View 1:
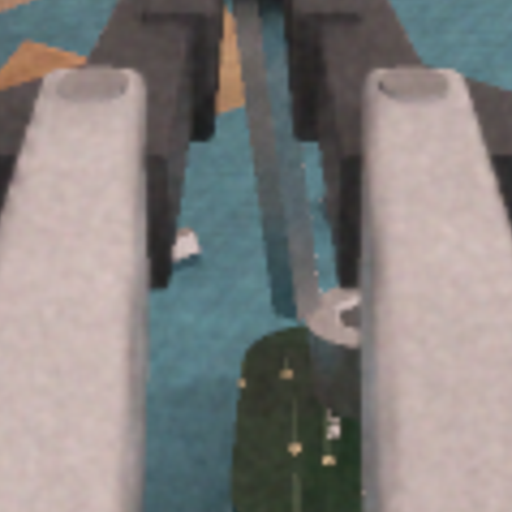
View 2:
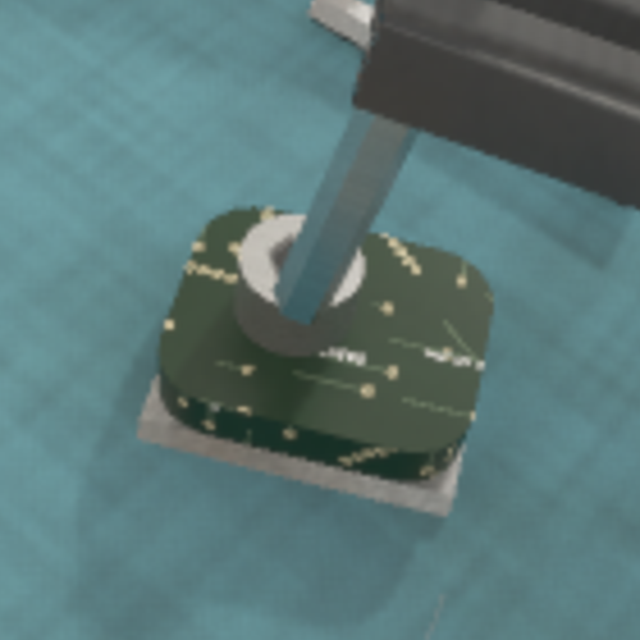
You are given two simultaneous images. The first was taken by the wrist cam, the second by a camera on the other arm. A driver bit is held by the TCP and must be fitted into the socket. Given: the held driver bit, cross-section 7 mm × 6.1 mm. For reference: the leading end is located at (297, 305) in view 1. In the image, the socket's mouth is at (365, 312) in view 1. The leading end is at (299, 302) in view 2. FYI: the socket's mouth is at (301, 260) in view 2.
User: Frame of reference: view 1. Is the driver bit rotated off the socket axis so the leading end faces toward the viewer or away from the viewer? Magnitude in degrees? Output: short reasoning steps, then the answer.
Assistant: If it were straight, the driver bit would be seen about 62° from end-on
It's seen about 51° from end-on
Its back end leans 62 - 51 = 11° toward the viewer, so its leading end points away from the viewer
Answer: away, 11°
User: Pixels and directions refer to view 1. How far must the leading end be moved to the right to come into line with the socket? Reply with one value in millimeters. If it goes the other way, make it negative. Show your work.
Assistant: Leading end at (297, 305), socket at (365, 312)
Gap along the axis ≈ 2.4 mm
Pushed straight in, it lands at (299, 323)
Its miss has a component of 67.0 px to the left
Scale that way ≈ 7.8 px/mm
Offset = 67.0 / 7.8 = 8.6 mm
Answer: 8.6
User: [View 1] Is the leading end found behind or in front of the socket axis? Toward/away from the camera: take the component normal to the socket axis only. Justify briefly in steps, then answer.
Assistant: View 1: leading end at (297, 305), socket at (365, 312)
View 2: leading end at (299, 302), socket at (301, 260)
Let g be the gap along the axis, d the offset away from view 1's camera, and s the offset to the right in view 1
s ≈ -8.6 mm
In view 1 it looks 1.4 mm out along the axis: 0.88 g + 0.48 d + 0.02 s = 1.4
In view 2 it looks 0.5 mm across the axis (right is positive): -1.0 d + 0.09 s = 0.5
Solving: g = 2.5 mm, d = -1.3 mm
Answer: in front
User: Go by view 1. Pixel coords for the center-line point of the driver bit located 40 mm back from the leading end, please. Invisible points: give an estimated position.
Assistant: (260, 14)
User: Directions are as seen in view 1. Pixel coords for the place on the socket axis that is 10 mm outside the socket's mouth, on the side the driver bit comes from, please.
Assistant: (357, 236)
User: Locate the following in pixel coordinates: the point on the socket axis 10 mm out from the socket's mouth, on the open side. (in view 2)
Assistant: (310, 204)
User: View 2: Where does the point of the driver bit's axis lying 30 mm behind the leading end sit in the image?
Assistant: (380, 133)
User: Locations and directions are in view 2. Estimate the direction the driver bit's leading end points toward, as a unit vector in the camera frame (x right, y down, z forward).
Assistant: [-0.24, 0.60, 0.76]
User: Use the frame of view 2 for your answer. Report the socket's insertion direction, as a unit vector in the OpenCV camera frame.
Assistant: [-0.07, 0.66, 0.75]
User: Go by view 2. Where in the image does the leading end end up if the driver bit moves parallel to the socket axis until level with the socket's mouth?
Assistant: (297, 315)
